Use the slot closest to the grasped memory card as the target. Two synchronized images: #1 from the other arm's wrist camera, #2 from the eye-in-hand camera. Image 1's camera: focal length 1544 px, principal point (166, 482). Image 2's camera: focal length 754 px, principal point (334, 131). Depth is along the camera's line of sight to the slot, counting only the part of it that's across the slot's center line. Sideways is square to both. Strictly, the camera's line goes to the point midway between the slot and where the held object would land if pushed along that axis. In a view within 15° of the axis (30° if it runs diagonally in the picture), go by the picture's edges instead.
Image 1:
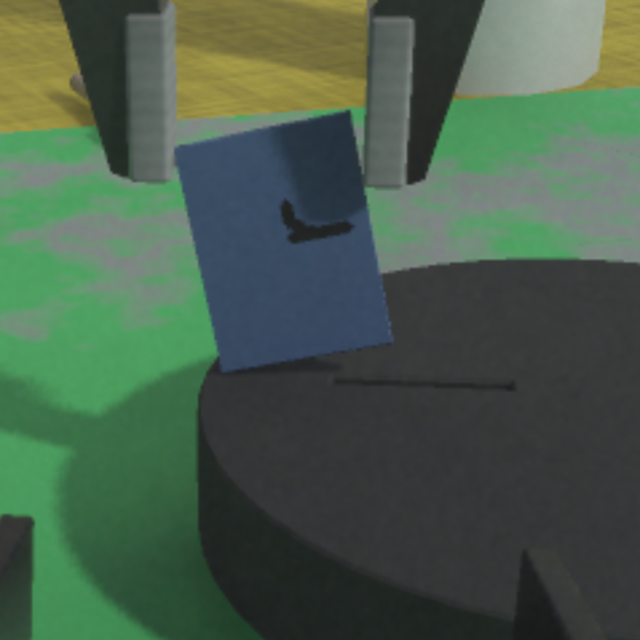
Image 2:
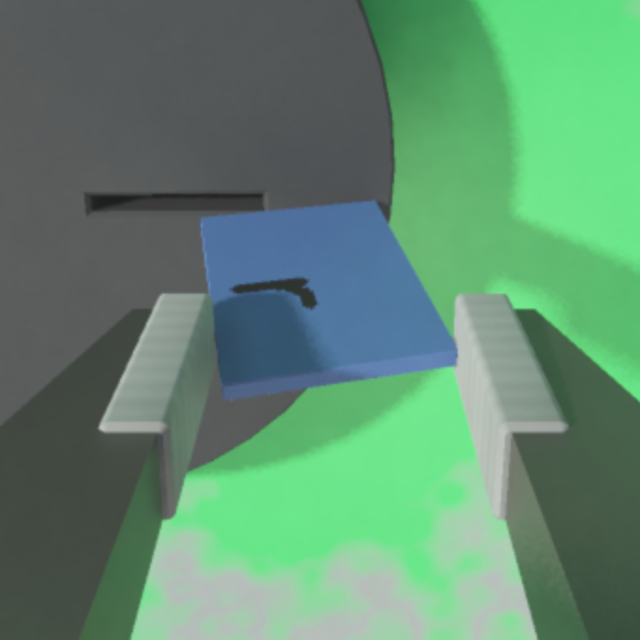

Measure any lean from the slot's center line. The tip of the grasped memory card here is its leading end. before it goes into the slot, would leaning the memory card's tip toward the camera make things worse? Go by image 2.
yes
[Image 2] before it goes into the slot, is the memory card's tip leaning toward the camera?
yes
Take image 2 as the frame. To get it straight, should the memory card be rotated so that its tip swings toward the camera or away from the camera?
Away from the camera
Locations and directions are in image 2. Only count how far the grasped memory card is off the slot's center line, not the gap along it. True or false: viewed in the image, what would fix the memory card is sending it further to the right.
False
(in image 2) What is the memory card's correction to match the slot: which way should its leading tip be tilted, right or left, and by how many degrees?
Right, 15 degrees
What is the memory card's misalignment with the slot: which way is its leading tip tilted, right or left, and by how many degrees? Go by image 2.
Left, 15 degrees
